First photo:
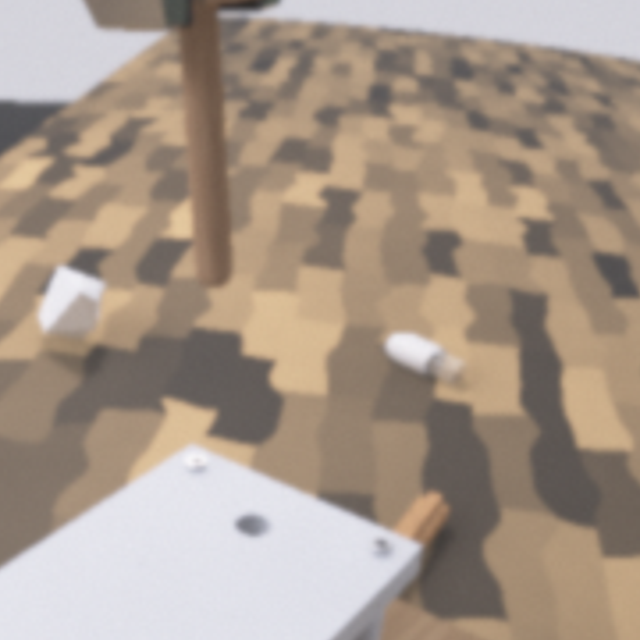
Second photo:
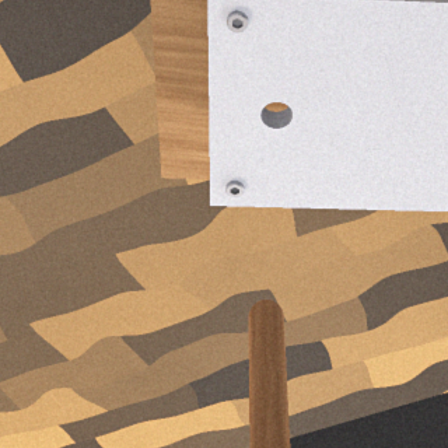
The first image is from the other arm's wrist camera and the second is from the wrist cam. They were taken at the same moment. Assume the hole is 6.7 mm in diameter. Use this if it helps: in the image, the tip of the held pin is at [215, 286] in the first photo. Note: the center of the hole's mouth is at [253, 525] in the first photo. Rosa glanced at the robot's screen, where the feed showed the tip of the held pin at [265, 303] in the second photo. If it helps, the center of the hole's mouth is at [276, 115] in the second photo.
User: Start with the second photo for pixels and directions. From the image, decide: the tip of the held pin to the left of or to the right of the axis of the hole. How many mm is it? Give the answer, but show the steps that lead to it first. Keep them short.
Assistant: Tip at [265, 303], hole at [276, 115]
Gap along the axis ≈ 41.5 mm
Pushed straight in, it lands at [264, 159]
Its miss has a component of 12.5 px left
Scale that way ≈ 4.75 px/mm
Offset = 12.5 / 4.75 = 2.6 mm
Final answer: 2.6 mm left
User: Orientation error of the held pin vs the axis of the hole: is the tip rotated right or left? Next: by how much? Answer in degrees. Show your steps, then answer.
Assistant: Tip at [265, 303]
20 mm back along its center line: [268, 404]
If it were straight, that would be at [266, 397]
The difference has a component of 2.3 px right
At about 6.31 px/mm, that's 2.3 / 6.31 = 0.4 mm
Its tail end leans asin(0.4 / 20) = 1° that way, so its tip points left
Final answer: 1° left
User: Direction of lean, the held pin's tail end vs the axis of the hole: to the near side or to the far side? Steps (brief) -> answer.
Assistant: If it were straight, the held pin would be seen about 48° from end-on
It's seen about 53° from end-on
Its tail end leans 53 - 48 = 5° to the far side, so its tip points to the near side
Final answer: far side
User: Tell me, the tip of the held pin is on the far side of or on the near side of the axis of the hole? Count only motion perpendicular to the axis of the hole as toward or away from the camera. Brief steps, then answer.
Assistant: The second photo: tip at [265, 303], hole at [276, 115]
The first photo: tip at [215, 286], hole at [253, 525]
Let g be the gap along the axis, d the offset away from the second photo's camera, and s the offset to the right in the second photo
s ≈ -2.6 mm
In the second photo it looks 32.9 mm out along the axis: 0.57 g + 0.82 d + 0.01 s = 32.9
In the first photo it looks 38.2 mm out along the axis: 0.8 g + 0.31 d - 0.51 s = 38.2
Solving: g = 41.8 mm, d = 11.1 mm
Final answer: far side
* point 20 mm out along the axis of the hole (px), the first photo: [258, 428]
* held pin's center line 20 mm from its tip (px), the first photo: [207, 168]
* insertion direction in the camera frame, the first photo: [-0.03, 0.85, 0.53]
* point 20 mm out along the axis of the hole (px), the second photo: [278, 176]
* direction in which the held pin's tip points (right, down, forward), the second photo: [-0.06, -0.72, 0.69]
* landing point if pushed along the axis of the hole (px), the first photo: [209, 496]
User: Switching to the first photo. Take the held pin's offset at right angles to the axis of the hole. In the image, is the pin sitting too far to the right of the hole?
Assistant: No
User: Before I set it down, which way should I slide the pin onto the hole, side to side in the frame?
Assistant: Right
